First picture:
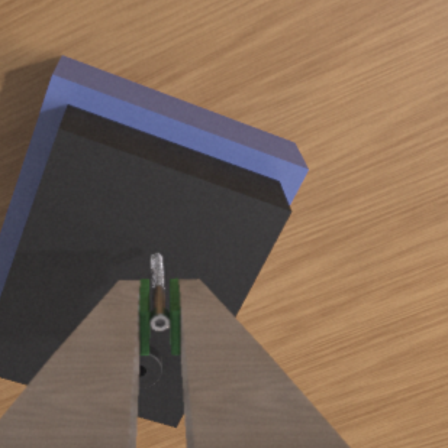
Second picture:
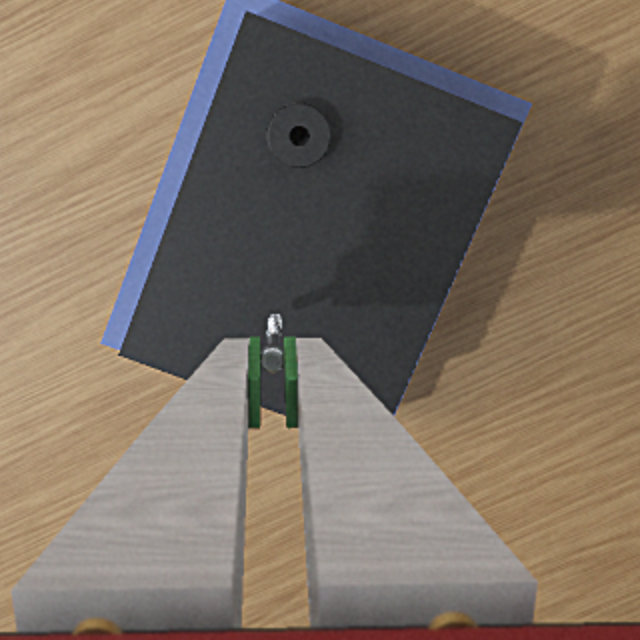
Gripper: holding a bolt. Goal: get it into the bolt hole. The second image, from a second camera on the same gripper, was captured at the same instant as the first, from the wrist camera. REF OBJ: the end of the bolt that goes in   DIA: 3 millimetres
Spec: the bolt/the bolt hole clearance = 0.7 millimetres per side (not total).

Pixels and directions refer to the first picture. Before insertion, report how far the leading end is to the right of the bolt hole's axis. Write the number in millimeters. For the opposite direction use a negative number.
4.2
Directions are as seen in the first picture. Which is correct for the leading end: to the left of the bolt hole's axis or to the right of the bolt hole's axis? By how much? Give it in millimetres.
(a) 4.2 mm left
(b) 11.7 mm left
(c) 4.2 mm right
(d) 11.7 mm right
c
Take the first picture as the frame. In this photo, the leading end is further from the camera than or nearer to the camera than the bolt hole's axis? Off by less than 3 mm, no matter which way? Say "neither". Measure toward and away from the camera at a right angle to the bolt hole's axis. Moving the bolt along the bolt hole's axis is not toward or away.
Nearer
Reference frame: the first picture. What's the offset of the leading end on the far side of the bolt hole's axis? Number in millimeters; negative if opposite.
-39.6
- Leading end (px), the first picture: [156, 257]
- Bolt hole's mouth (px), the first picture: [138, 371]
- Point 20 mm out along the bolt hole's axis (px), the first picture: [137, 422]
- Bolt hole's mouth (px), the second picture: [299, 136]
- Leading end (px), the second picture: [275, 320]
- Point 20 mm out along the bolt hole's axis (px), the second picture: [303, 142]
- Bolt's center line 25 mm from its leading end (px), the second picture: [272, 356]
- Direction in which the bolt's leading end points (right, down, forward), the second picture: [0.02, -0.17, 0.98]
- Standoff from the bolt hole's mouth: 2.5 mm
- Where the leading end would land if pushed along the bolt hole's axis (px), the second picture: [275, 317]
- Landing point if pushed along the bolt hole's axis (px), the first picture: [156, 252]
